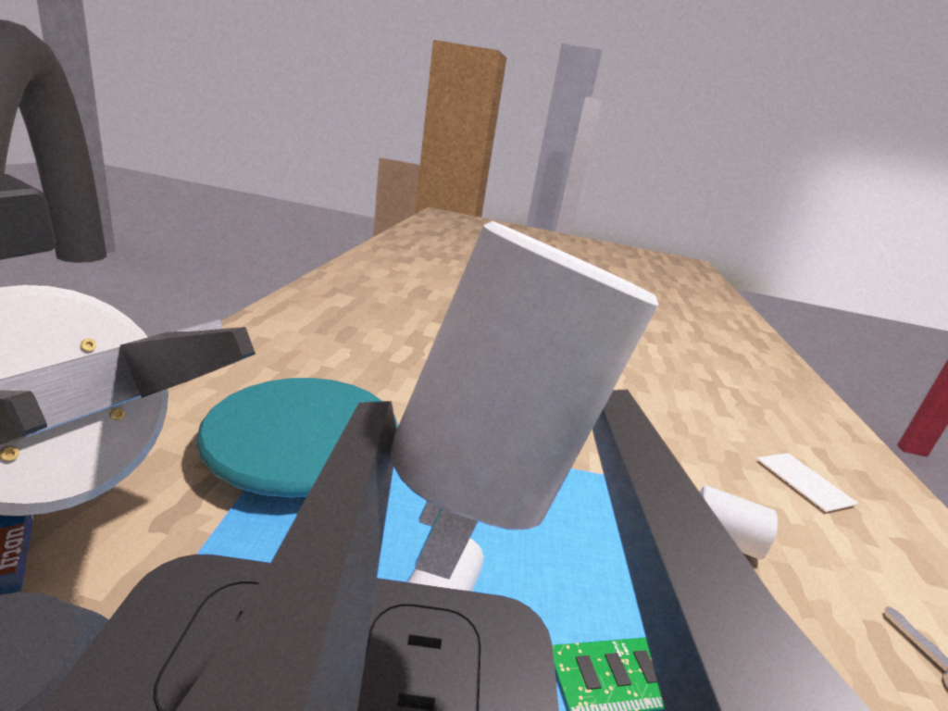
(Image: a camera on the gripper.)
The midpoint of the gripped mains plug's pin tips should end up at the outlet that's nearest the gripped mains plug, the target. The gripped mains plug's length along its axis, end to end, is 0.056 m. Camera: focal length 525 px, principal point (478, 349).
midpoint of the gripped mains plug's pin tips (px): (432, 547)
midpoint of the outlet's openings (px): (420, 670)
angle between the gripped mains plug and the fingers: 104.4 degrees
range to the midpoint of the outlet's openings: 12.7 cm
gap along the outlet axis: 33.1 mm
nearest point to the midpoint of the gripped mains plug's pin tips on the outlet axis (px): (441, 550)
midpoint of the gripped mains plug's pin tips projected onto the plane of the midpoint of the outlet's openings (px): (413, 667)
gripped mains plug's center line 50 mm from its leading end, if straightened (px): (475, 283)
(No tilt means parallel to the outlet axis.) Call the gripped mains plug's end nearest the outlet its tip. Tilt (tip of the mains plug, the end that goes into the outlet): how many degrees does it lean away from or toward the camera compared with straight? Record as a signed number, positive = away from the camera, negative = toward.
-9.4°
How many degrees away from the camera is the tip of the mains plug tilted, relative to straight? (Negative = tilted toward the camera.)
-9.4°
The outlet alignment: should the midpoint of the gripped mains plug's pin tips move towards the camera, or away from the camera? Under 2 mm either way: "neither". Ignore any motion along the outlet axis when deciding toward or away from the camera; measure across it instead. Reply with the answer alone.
neither
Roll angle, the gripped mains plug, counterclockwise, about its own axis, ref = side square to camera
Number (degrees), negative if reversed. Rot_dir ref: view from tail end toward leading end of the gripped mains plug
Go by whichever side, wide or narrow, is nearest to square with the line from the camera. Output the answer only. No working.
14.7
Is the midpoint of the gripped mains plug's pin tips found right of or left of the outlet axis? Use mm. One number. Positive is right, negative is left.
-1.6
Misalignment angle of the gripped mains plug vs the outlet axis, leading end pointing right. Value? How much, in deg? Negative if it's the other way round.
-14.1
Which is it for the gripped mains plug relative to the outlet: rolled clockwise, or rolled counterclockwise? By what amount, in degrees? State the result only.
counterclockwise, 2.7 degrees
